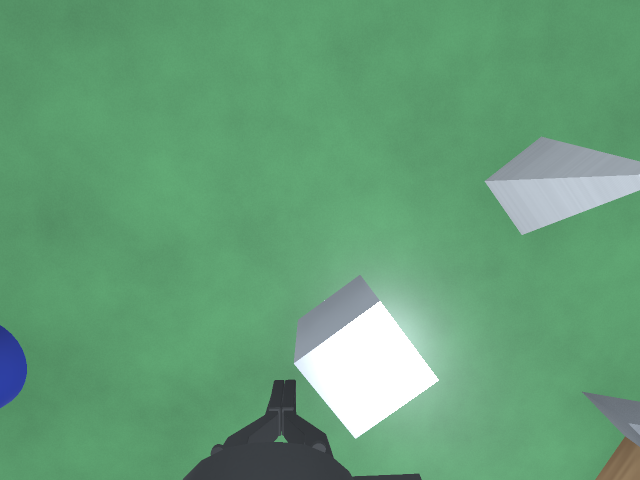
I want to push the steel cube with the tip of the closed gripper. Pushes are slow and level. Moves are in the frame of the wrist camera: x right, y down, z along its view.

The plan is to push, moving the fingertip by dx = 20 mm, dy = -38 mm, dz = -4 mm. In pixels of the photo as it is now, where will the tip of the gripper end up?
[320, 326]

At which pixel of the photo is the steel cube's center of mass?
[358, 345]

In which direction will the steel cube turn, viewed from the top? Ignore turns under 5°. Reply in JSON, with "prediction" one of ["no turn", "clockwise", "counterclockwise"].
{"prediction": "clockwise"}

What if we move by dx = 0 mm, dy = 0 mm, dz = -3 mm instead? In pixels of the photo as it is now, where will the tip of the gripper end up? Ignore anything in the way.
[284, 394]

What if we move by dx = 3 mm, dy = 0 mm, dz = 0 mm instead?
[290, 392]
